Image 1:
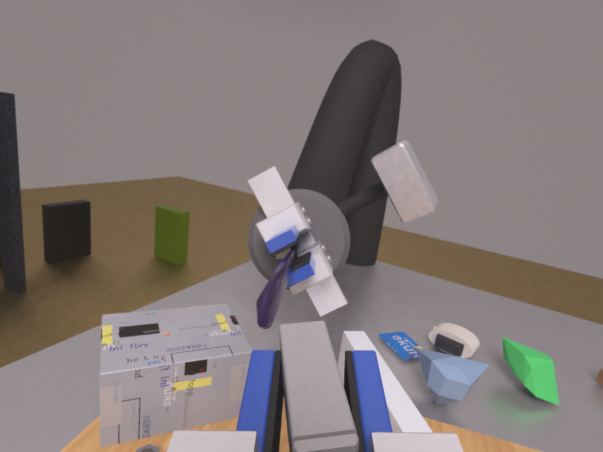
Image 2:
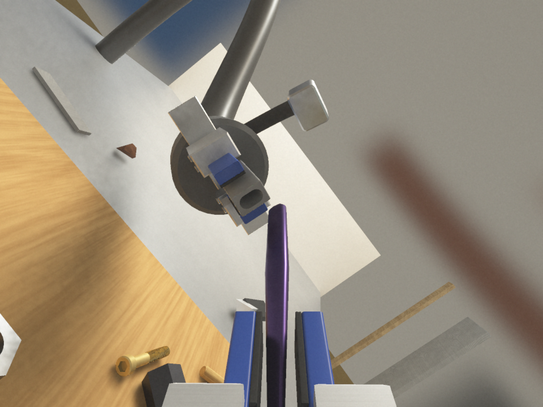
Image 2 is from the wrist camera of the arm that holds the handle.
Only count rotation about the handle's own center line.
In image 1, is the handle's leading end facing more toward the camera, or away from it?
Toward
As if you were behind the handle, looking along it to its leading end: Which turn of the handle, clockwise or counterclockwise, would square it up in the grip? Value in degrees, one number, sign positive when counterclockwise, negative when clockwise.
-27
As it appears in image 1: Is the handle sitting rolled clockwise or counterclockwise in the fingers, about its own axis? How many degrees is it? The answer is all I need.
27° clockwise
